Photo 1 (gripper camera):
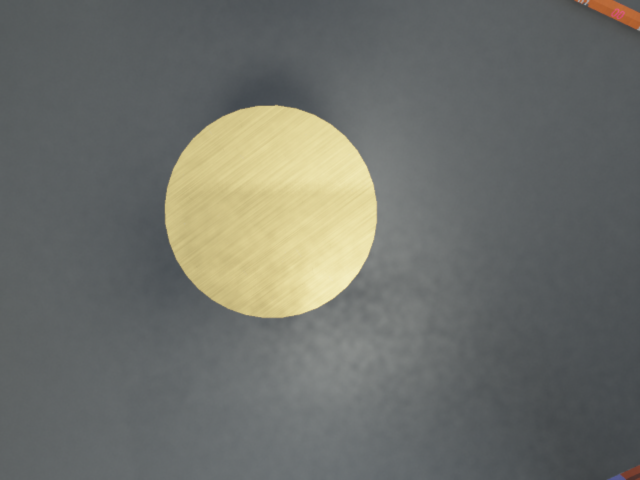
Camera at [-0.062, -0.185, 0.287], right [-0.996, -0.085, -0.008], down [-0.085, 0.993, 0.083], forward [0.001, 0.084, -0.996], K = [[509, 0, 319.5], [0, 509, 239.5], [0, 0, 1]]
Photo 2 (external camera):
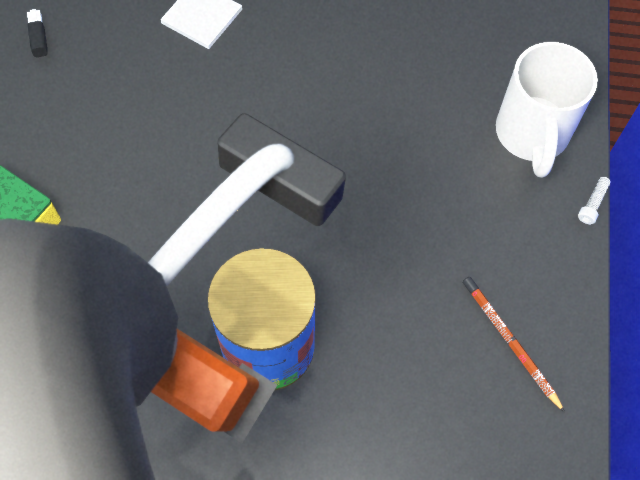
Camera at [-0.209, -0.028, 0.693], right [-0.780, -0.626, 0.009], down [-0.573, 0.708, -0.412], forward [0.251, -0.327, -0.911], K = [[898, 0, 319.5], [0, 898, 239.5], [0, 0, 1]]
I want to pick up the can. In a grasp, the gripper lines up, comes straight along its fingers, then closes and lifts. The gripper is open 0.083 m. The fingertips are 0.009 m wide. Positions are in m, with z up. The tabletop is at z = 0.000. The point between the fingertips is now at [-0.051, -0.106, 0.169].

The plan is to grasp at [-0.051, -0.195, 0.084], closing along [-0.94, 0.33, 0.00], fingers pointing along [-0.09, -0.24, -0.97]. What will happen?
It's held firmly, and lifts cleanly.
